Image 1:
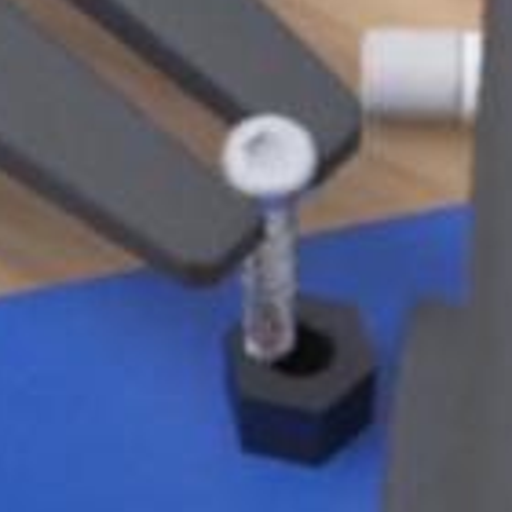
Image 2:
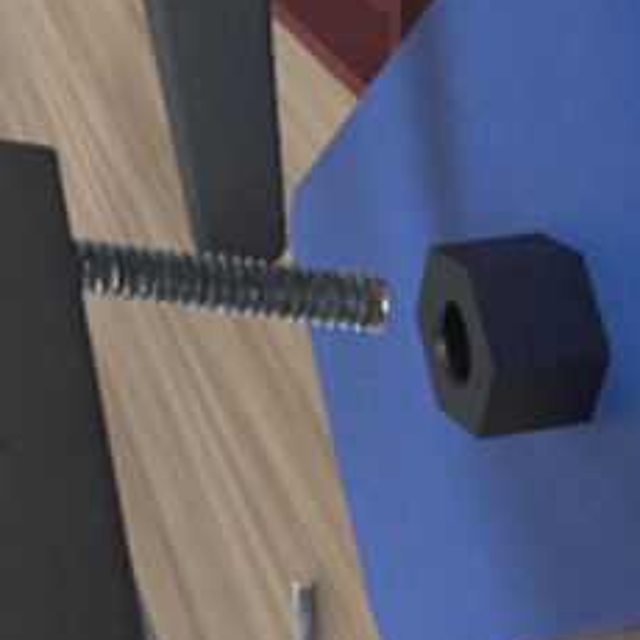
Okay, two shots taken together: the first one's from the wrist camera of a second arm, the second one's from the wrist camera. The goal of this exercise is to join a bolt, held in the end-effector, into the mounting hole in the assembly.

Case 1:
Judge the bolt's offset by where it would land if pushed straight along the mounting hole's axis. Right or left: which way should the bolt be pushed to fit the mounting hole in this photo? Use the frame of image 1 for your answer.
It should be pushed to the right.

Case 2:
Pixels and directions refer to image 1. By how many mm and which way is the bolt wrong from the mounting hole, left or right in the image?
2.6 mm left

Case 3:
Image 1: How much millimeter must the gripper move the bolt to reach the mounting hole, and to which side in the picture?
2.6 mm to the right

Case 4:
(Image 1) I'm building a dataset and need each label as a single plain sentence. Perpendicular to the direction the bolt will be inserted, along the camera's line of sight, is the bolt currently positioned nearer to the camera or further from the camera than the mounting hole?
It is positioned nearer to the camera.

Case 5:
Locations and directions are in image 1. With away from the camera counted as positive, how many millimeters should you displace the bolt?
3.2 mm

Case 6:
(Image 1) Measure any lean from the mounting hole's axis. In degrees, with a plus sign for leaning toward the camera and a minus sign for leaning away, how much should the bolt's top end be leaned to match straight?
-15°

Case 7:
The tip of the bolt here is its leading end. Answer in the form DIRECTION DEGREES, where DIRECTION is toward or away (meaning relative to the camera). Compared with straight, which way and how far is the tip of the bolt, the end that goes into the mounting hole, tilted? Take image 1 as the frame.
away 15
